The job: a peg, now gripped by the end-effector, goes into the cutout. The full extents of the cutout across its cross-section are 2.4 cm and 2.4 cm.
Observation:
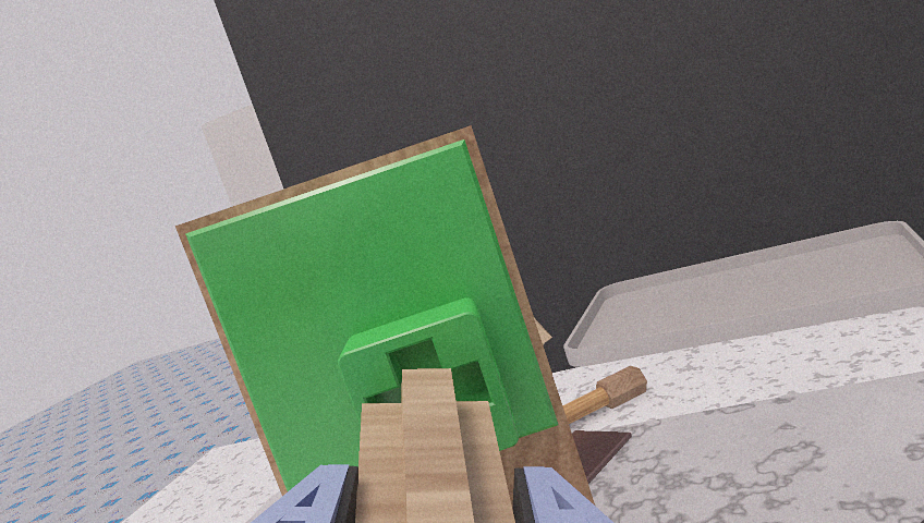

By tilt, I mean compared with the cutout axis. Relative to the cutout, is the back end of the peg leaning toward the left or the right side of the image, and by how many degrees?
Toward the right side, 5 degrees
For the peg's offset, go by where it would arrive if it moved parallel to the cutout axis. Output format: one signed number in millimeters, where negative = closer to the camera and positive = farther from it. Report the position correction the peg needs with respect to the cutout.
-1.1
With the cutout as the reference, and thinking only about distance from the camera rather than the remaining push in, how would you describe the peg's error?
Further from the camera than the target
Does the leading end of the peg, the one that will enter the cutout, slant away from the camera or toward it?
toward
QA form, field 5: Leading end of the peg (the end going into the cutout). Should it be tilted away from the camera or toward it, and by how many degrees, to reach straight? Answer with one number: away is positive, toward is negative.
15°
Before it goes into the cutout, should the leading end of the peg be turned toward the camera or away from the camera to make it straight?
away
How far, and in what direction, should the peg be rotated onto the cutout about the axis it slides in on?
20 degrees counterclockwise
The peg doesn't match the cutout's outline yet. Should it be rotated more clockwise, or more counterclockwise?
It should be rotated more counterclockwise.
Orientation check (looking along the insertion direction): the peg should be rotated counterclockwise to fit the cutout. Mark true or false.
True
